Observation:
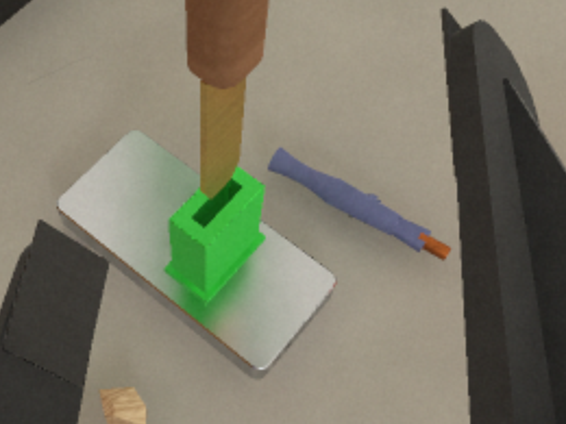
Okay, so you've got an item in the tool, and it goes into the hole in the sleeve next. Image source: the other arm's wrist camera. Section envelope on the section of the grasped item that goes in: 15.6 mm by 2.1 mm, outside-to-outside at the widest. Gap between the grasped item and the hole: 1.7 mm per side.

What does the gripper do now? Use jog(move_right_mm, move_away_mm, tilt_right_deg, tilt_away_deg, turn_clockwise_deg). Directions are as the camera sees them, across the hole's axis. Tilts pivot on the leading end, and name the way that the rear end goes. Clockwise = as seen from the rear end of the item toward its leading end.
jog(-0.6, -0.9, 0, 0, 0)
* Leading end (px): (219, 188)
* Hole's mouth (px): (217, 202)
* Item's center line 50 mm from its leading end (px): (223, 91)
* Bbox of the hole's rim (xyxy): [190, 176, 243, 228]
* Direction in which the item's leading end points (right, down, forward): [0.00, 0.44, 0.90]
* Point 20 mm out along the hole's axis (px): (218, 170)
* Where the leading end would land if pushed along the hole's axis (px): (219, 199)
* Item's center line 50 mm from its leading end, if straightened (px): (223, 91)
